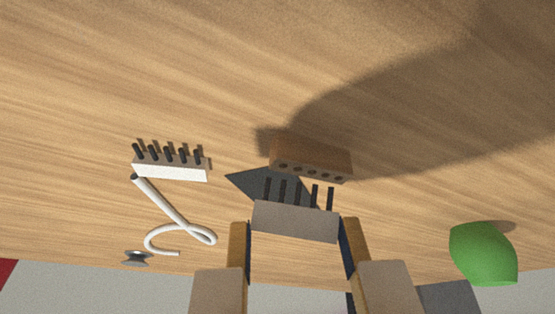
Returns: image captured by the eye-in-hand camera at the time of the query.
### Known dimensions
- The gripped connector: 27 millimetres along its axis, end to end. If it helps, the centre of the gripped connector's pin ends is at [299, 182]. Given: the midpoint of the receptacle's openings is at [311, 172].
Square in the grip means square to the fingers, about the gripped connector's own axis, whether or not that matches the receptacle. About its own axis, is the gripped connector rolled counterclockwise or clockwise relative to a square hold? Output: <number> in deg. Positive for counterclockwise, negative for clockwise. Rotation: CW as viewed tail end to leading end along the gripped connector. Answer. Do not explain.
3

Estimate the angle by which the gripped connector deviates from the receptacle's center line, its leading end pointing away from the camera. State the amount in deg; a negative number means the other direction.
-18

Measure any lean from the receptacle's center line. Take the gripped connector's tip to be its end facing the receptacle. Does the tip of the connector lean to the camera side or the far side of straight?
It leans to the camera side, by 18°.

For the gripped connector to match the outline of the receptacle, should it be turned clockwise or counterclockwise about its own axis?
clockwise

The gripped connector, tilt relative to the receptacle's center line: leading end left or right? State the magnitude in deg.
right, 10°

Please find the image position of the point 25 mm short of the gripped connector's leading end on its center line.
[292, 232]

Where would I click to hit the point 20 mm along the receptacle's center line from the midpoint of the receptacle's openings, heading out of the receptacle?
[314, 208]

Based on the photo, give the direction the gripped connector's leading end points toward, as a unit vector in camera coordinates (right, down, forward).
[0.16, -0.95, 0.27]

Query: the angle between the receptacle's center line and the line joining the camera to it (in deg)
59°

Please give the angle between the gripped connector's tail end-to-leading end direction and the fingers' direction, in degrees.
31°

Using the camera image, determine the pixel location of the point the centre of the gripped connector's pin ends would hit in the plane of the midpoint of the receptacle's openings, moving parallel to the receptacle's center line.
[299, 173]

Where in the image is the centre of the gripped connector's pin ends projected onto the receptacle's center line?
[312, 181]
